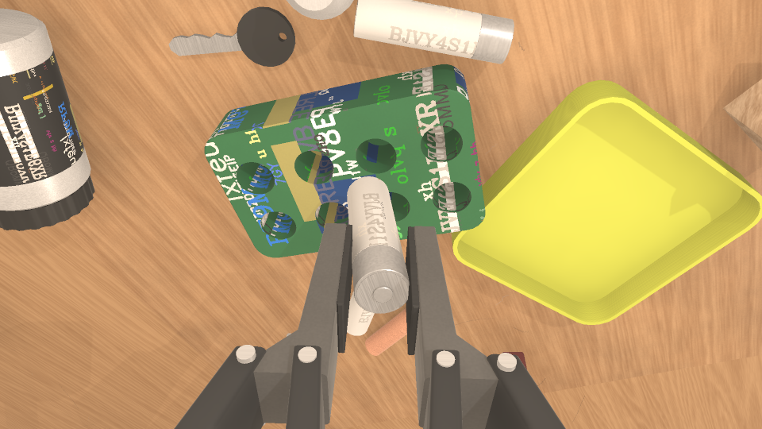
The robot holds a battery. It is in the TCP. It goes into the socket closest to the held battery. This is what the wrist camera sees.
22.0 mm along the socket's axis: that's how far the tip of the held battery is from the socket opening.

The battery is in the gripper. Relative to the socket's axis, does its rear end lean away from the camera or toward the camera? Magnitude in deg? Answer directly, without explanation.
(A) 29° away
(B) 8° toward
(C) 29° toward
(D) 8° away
B

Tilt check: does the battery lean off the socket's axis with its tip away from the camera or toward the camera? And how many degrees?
Away, 8°

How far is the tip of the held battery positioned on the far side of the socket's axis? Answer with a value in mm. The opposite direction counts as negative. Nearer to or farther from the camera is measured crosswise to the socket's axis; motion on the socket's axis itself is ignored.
6

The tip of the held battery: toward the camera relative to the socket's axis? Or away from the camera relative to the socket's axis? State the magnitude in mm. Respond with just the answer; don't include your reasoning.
Away, 6 mm

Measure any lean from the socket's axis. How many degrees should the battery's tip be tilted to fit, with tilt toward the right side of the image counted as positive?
8°

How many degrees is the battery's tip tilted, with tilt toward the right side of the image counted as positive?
-8°

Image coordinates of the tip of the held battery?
[368, 194]

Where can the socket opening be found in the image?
[376, 156]

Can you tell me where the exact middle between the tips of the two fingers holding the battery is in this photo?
[379, 248]

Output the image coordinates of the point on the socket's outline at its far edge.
[373, 173]

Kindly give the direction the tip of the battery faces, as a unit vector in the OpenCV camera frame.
[-0.10, -0.52, 0.85]

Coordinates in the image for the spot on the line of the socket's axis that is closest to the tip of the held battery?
[372, 183]
